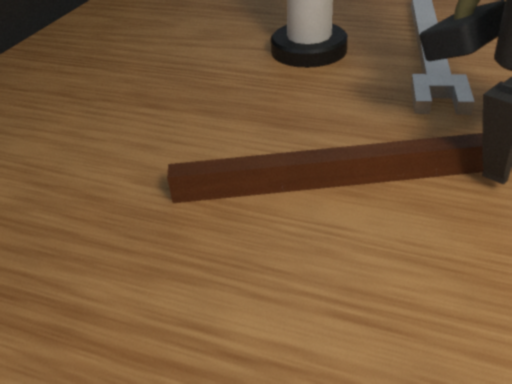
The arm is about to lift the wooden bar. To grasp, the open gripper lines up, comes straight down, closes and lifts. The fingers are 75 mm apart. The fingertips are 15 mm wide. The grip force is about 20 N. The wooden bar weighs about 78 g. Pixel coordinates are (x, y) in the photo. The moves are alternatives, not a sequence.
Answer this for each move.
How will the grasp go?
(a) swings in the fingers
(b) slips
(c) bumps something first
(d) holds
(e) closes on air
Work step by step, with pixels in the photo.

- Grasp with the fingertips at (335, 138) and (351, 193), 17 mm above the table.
Way in: clear.
The fingers overlap it by 9 mm from their tips.
Width at the pads: 18 mm
Once gripped, the pads press on it head-on.
Weight: about 78 g
Center of mass: (337, 167), 4 mm horizontally from the middle of where it's gripped
The pads can hold that.
Answer: d

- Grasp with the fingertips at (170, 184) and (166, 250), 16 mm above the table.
Way in: a finger hits the wooden bar at (167, 169).
Answer: c

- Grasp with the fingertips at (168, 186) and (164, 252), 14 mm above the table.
Way in: a finger hits the wooden bar at (167, 168).
Answer: c
